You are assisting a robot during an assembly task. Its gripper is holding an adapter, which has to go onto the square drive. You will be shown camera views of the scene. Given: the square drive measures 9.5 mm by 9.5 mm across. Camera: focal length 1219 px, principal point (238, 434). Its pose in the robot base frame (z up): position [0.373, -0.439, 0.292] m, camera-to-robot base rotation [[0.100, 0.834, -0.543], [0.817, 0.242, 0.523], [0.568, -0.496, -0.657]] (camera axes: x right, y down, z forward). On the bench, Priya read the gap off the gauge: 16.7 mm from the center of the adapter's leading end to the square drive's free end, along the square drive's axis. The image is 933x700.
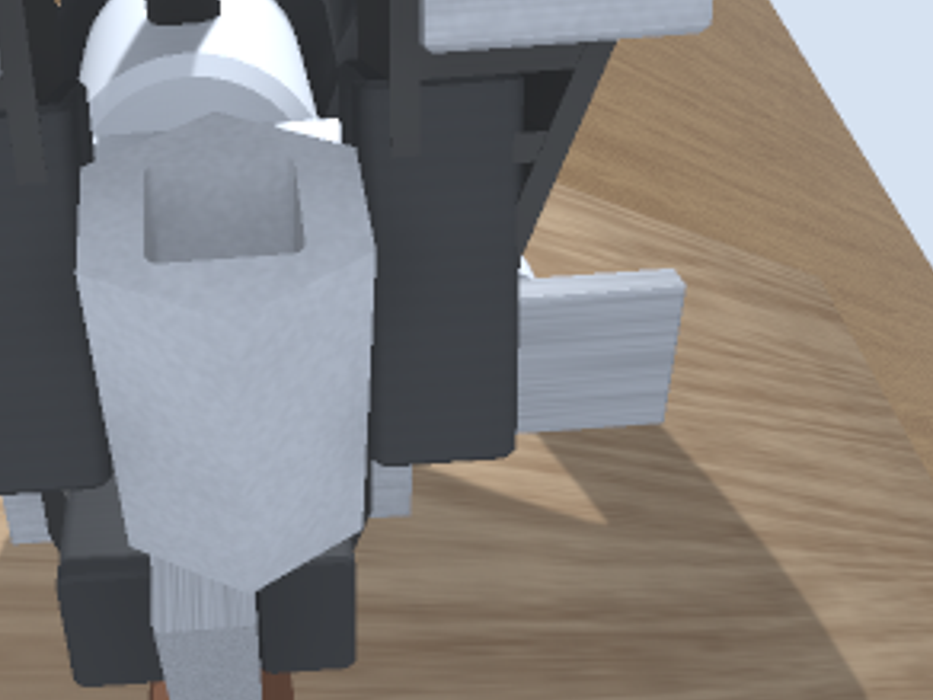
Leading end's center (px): (242, 487)
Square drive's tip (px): (202, 582)
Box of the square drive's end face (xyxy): [150, 533, 257, 633]
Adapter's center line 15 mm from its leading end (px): (232, 357)
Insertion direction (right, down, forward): [0.04, 0.55, 0.83]
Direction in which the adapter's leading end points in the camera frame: [0.05, 0.65, 0.75]
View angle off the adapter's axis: 39°
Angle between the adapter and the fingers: 27°
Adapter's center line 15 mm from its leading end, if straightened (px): (234, 377)
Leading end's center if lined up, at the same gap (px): (189, 488)
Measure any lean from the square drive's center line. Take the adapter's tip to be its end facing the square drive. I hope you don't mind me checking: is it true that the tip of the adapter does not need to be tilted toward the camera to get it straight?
Yes
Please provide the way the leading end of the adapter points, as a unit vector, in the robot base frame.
[0.14, 0.59, -0.79]
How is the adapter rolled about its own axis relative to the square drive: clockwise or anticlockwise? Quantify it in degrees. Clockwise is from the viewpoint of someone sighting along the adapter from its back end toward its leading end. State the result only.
0°
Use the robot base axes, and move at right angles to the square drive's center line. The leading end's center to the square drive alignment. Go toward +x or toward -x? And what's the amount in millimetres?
0.4 mm -x
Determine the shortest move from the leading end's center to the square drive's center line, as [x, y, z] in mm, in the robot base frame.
[-0.4, -3.4, -2.6]
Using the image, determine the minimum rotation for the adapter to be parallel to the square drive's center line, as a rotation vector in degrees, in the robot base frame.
[0, 6, 4]
